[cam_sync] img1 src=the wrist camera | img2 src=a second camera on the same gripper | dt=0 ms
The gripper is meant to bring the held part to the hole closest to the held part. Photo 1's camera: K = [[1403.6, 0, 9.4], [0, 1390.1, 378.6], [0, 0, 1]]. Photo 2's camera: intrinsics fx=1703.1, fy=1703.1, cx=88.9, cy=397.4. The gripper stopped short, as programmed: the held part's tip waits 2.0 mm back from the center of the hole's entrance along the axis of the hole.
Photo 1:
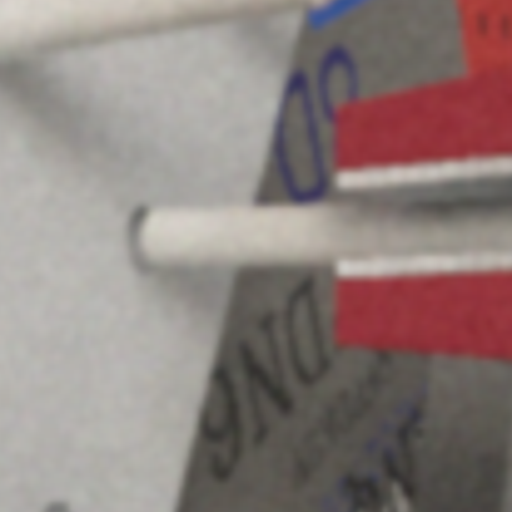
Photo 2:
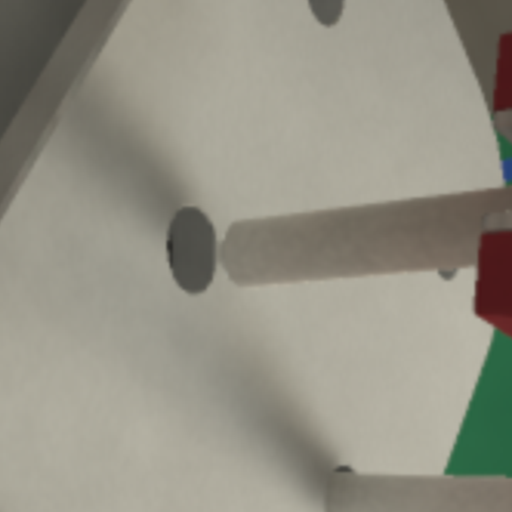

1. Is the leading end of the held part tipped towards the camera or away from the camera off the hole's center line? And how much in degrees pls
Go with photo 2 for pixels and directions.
1° towards
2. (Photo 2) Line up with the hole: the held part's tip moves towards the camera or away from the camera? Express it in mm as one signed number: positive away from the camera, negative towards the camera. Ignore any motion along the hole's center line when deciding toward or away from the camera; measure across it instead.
-2.3
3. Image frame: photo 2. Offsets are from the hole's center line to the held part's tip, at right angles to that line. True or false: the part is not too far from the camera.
False
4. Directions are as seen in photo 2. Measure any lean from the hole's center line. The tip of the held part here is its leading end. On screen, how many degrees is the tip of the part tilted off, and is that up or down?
2°, down
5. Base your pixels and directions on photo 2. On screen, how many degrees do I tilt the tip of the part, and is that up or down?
2°, up
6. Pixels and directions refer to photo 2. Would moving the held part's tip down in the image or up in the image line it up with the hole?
up
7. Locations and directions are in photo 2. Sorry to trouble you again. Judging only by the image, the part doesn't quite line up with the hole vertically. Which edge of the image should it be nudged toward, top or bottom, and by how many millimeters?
Top, 0.6 mm
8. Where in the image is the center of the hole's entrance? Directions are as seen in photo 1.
(145, 240)
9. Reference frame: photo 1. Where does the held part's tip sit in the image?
(149, 238)
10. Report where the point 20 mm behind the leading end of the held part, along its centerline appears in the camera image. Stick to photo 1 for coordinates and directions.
(351, 234)
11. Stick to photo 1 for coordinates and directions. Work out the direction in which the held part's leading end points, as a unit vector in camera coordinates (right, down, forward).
[-0.80, -0.04, 0.60]
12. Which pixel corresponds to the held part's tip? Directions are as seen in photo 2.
(232, 255)
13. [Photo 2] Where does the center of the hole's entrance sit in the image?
(192, 249)
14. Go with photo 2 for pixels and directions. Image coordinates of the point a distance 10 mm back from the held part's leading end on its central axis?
(350, 242)
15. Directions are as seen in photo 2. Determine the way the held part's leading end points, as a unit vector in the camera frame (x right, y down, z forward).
[-0.80, 0.04, 0.60]
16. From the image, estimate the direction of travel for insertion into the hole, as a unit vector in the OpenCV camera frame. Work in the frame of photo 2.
[-0.80, 0.00, 0.60]
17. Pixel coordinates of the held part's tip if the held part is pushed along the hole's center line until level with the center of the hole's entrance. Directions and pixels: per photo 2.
(210, 256)
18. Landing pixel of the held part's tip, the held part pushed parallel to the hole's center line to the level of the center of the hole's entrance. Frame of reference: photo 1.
(131, 239)
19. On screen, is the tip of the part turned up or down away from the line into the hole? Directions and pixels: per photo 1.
up
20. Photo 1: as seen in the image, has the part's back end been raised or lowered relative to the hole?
it's been lowered.
